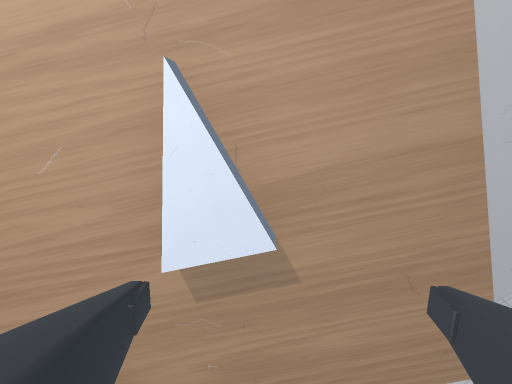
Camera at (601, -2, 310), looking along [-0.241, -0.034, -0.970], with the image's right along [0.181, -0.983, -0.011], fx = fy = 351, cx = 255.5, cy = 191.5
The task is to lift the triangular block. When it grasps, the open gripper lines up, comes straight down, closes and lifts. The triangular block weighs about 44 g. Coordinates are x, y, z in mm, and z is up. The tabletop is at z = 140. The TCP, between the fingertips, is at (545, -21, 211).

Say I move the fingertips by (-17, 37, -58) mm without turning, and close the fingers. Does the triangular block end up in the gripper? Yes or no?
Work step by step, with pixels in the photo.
Open fingertips: (106, 248) and (286, 251)
Their height above the table: 13 mm
Way in: clear.
The fingers overlap it by 6 mm from their tips.
Width at the pads: 54 mm
Once gripped, the pads press on it about 5° from head-on.
Weight: about 44 g
Center of mass: (205, 194), 27 mm horizontally from the middle of where it's gripped
The pads can hold that.
Answer: Yes
